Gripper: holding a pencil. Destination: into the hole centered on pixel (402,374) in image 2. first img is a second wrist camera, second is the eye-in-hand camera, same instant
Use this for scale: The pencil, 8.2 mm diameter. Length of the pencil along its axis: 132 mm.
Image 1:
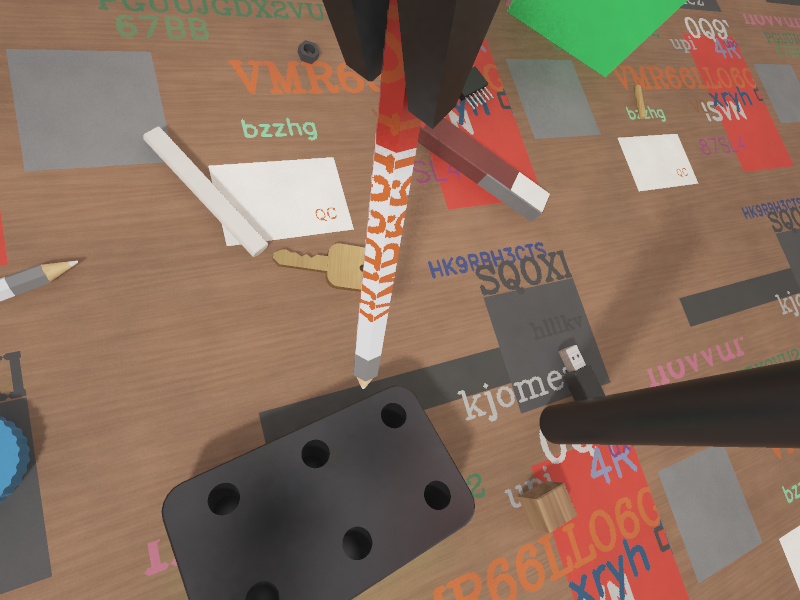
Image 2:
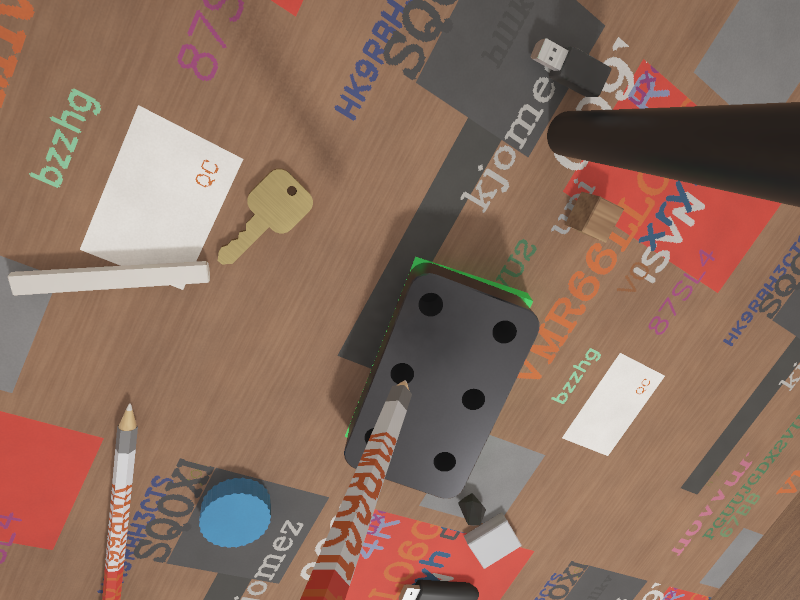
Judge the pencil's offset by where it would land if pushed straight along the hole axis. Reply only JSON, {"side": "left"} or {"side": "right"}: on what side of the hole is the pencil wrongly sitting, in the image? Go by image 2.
{"side": "right"}

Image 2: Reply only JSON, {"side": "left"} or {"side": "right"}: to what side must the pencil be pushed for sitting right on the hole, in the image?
{"side": "left"}

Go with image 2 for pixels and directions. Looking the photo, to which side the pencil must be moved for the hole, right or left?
Left

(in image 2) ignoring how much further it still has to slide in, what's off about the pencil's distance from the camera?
it's too close

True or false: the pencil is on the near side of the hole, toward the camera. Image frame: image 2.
True

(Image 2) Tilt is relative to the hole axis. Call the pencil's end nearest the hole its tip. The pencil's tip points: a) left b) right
b
